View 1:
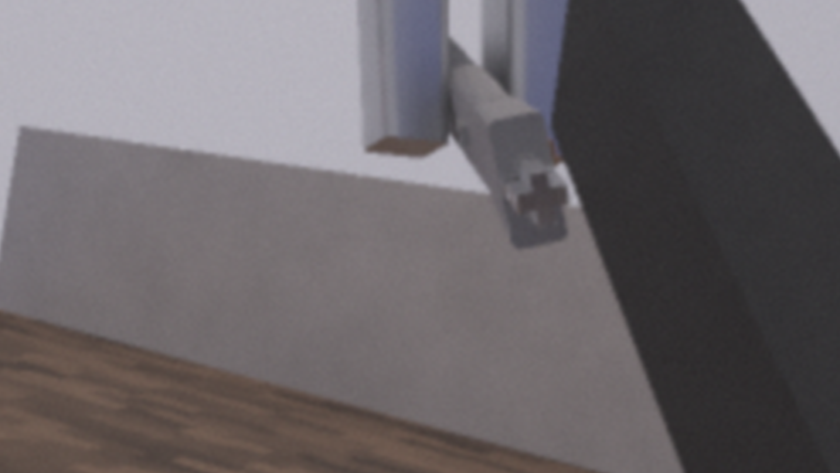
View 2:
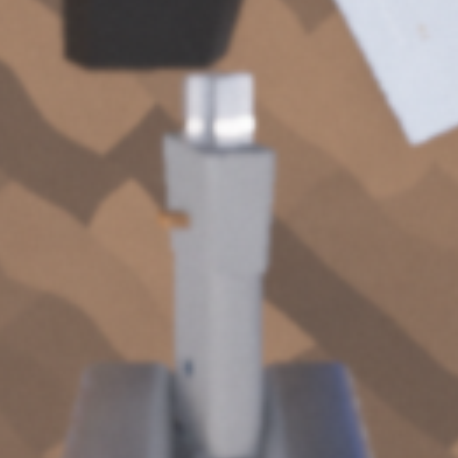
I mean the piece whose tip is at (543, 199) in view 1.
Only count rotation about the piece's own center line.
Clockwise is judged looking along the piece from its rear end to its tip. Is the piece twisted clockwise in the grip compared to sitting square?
Yes

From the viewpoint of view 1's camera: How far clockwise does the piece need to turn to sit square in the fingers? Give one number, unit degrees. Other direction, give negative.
+17.9

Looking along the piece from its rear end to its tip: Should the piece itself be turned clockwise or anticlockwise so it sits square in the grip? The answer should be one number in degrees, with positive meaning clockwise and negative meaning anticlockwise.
-17.9

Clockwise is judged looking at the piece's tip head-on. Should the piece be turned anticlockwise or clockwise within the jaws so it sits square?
Clockwise
